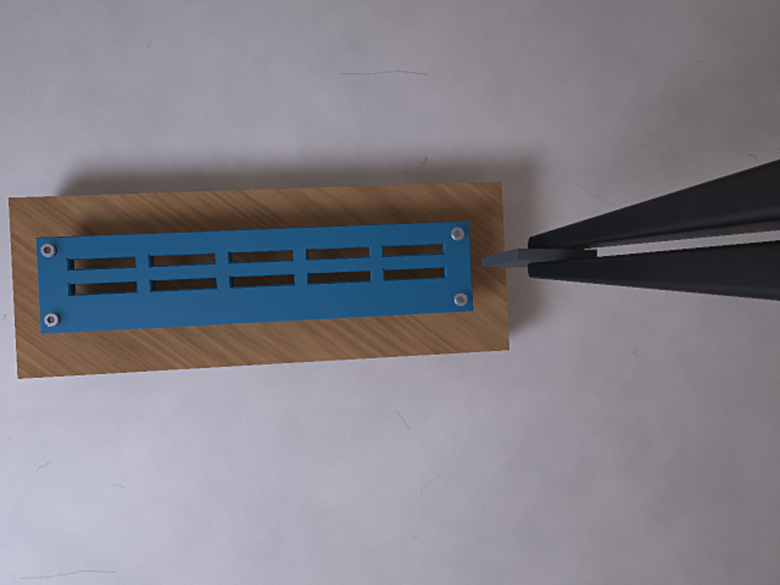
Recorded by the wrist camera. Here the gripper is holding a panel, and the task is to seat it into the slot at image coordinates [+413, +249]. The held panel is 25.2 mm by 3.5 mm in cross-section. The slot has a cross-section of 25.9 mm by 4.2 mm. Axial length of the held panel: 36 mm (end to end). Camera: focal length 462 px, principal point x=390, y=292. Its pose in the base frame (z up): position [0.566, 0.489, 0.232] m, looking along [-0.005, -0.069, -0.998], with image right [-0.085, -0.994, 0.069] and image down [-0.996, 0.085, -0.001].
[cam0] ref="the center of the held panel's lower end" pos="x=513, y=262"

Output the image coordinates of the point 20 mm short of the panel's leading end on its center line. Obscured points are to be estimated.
x=535, y=258

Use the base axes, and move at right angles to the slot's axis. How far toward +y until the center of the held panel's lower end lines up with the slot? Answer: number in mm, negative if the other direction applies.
34.3

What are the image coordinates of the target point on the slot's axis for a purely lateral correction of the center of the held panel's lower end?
x=421, y=243

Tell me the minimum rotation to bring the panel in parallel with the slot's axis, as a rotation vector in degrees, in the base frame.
[-2, 0, 0]

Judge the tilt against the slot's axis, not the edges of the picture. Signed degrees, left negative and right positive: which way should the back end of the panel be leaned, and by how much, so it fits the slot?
-2°

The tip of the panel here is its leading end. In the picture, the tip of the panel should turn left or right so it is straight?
right

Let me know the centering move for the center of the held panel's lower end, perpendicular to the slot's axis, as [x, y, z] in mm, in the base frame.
[10.0, 34.3, 0.0]

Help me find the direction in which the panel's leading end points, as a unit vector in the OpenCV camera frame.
[-0.11, 0.00, 0.99]

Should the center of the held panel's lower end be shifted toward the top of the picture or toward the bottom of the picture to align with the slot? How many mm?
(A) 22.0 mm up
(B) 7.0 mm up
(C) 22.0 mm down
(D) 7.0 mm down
B

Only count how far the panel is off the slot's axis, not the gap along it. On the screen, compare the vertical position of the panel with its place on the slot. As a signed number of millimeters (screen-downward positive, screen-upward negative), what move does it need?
-7.0 mm

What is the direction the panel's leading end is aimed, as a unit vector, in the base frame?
[0.00, 0.04, -1.00]

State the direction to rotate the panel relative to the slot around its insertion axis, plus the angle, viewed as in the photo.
counterclockwise, 3°

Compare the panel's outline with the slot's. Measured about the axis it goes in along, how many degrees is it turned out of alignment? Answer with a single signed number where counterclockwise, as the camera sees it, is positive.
-3 degrees

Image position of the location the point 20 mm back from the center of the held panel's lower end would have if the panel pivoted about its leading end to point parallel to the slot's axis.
x=533, y=258

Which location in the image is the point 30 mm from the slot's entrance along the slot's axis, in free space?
x=424, y=241
